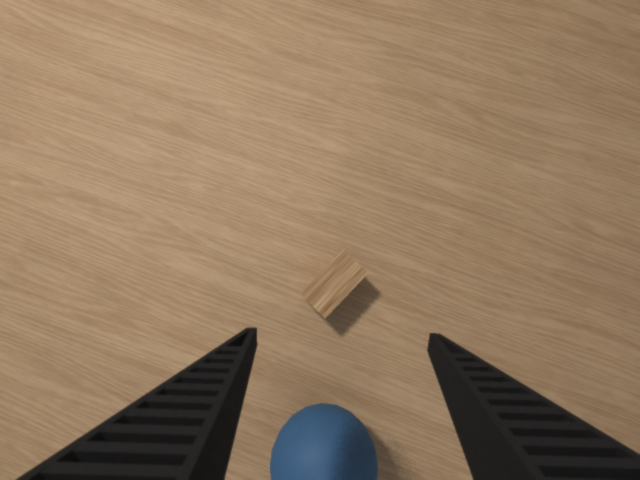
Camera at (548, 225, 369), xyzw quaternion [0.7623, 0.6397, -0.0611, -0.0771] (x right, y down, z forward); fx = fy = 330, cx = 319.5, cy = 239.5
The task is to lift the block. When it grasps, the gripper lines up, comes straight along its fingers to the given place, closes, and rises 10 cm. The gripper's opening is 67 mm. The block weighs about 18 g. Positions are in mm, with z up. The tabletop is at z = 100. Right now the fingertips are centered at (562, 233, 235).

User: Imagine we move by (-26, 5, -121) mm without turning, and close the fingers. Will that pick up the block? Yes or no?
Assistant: Yes
